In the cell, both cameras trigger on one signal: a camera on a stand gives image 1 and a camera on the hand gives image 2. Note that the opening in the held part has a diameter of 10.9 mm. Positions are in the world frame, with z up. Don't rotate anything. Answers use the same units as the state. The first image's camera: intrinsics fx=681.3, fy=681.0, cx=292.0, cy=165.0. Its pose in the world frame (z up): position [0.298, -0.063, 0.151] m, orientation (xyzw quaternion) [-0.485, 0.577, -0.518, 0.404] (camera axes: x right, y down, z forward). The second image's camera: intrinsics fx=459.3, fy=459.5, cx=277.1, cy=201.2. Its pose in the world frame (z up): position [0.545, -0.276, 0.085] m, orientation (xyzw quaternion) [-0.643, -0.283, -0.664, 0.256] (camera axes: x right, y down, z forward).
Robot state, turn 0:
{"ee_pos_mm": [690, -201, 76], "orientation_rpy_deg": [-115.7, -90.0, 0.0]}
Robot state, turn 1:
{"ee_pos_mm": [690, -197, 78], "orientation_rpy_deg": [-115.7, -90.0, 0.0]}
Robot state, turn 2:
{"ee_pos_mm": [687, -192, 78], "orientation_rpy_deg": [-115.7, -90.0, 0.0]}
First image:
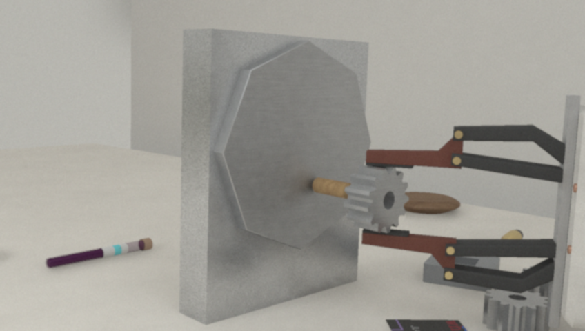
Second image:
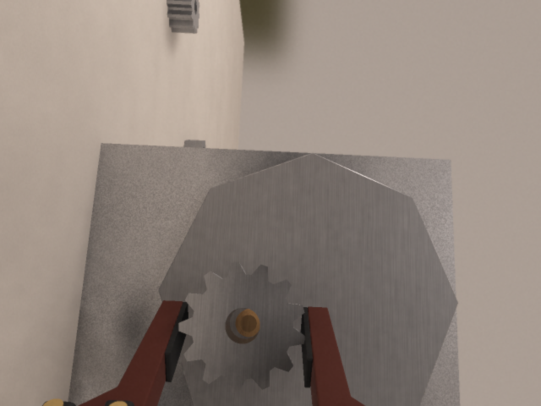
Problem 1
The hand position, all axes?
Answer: [687, -192, 78]
